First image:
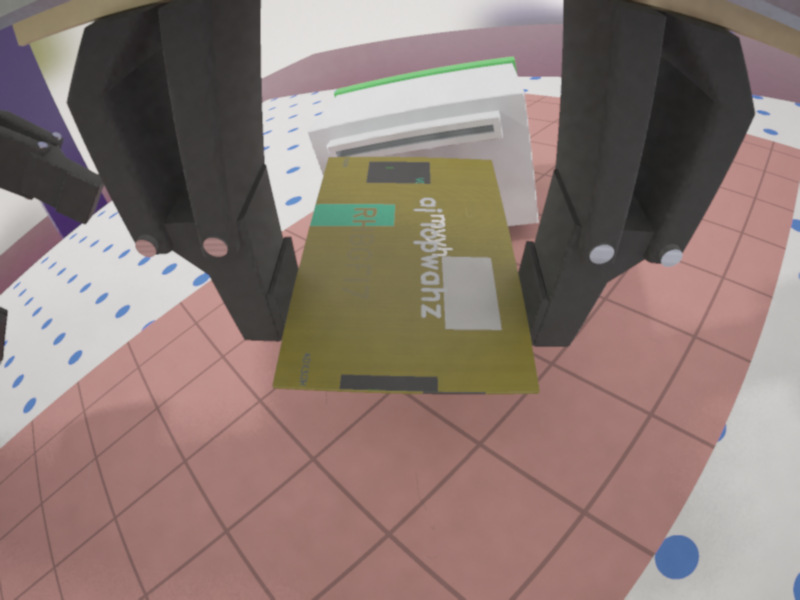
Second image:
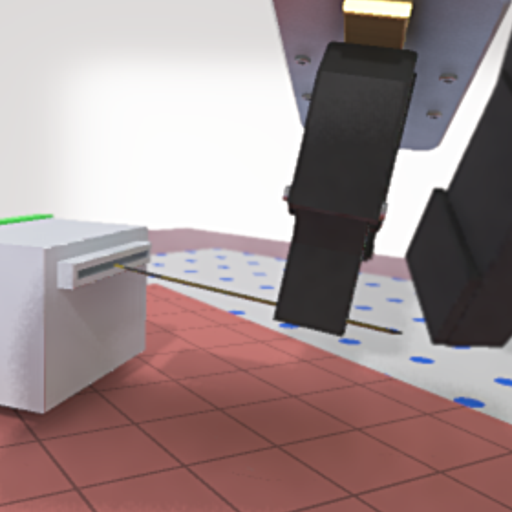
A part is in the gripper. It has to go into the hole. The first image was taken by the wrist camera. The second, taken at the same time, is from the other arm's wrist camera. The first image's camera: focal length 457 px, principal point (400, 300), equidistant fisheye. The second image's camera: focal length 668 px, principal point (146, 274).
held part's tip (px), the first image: (410, 157)
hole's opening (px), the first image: (412, 140)
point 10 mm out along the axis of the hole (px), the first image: (409, 152)
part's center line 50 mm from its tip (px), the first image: (408, 263)
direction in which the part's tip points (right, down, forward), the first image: [0.03, -0.75, 0.66]
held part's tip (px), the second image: (140, 272)
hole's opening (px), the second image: (117, 263)
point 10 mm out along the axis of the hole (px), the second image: (142, 265)
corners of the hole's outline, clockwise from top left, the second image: (77, 270), (149, 249), (148, 256), (77, 279)
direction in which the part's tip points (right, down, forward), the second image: [-0.93, -0.22, 0.30]
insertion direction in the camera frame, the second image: [-0.91, -0.10, 0.39]
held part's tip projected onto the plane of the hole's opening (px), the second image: (116, 269)
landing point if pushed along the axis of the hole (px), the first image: (413, 147)
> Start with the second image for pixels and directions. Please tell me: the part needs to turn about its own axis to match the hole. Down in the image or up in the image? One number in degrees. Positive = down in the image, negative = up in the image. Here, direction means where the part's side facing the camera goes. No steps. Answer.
+14
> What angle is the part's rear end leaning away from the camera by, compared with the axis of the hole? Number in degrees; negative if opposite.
+6
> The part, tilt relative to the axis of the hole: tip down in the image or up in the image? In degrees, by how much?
up, 7 degrees
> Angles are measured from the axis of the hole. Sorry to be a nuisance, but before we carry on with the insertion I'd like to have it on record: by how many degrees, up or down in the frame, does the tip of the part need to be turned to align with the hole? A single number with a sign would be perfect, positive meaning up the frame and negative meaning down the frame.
-7°
